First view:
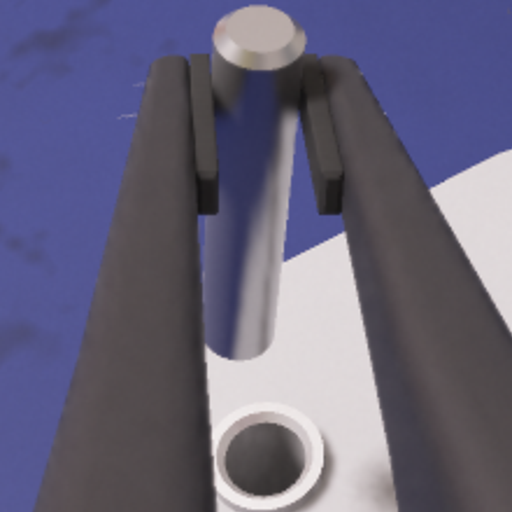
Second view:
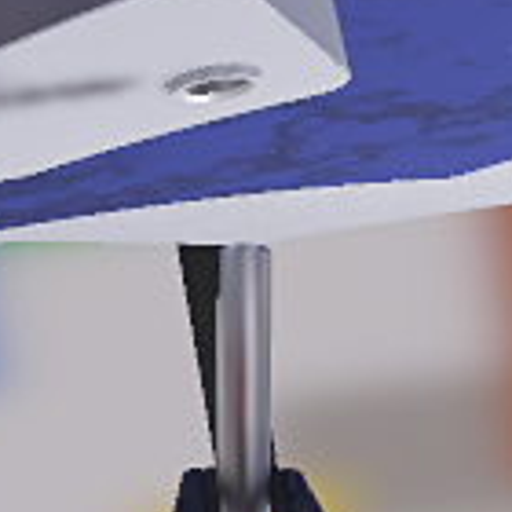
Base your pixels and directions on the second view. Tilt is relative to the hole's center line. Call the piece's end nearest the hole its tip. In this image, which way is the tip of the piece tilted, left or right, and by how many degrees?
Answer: Right, 10 degrees
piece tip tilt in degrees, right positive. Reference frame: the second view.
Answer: 10
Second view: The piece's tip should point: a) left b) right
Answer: a
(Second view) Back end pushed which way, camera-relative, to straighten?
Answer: Away from the camera.
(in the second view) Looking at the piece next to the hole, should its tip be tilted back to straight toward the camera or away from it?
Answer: Its tip should be tilted back toward the camera.
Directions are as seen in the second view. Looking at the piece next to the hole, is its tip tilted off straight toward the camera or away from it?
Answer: Its tip is tilted off away from the camera.
